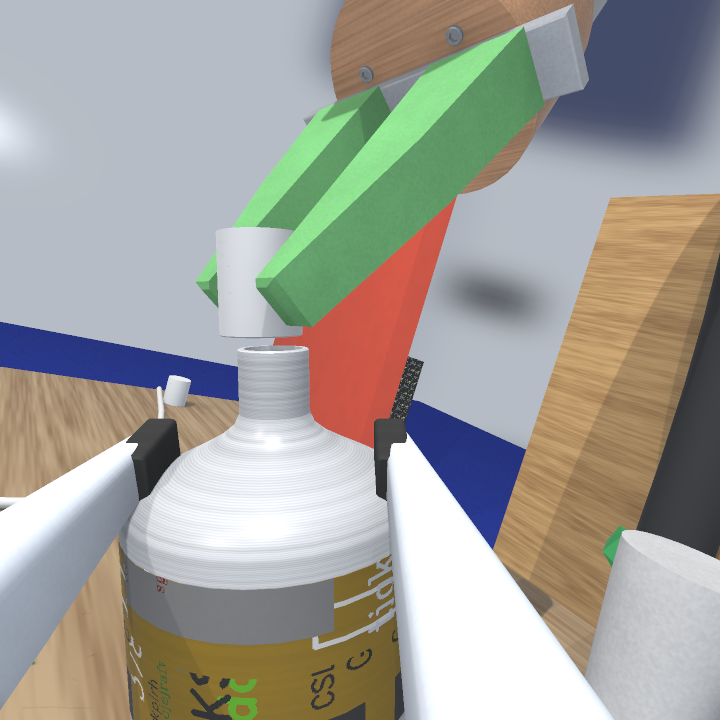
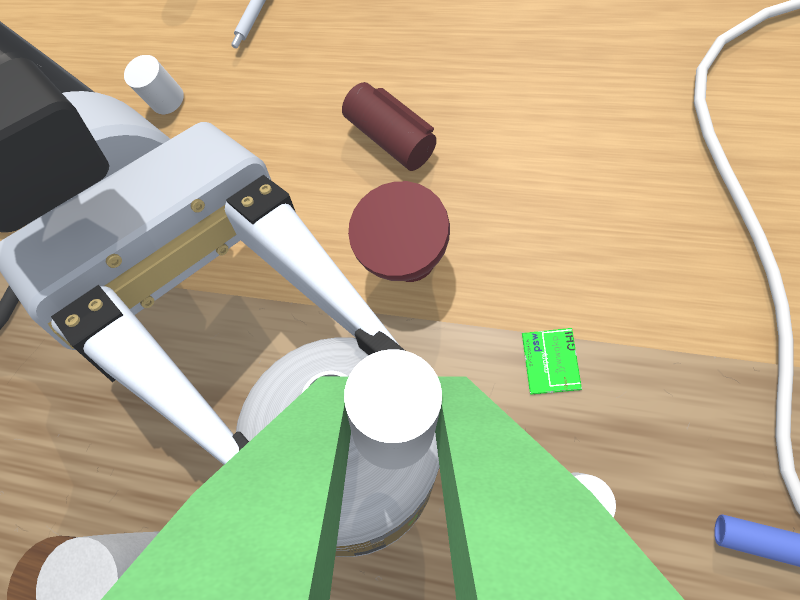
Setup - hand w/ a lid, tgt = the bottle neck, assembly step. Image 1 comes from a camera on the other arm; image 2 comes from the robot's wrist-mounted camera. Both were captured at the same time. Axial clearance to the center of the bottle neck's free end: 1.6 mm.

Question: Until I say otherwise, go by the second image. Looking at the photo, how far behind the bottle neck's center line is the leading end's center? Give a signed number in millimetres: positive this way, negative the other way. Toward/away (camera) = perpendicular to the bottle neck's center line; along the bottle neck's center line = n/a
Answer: -11
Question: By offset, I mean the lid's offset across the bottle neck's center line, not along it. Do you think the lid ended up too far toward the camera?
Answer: Yes
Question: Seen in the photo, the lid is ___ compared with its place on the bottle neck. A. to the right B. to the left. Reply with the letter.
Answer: A
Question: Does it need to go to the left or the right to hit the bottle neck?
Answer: left
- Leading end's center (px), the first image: [261, 335]
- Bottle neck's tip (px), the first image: [273, 348]
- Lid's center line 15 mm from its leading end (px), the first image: [260, 273]
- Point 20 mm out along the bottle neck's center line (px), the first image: [271, 251]
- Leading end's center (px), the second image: [393, 427]
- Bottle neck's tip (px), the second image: [329, 397]
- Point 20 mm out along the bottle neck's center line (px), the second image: [320, 367]
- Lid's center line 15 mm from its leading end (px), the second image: [393, 408]
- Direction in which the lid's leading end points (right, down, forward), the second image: [-0.01, 0.48, 0.88]
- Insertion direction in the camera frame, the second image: [-0.01, 0.48, 0.88]
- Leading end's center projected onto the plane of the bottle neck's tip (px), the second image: [393, 429]
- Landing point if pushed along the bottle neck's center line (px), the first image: [261, 341]
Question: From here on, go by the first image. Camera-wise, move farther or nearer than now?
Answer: Nearer
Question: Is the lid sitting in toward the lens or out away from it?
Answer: out
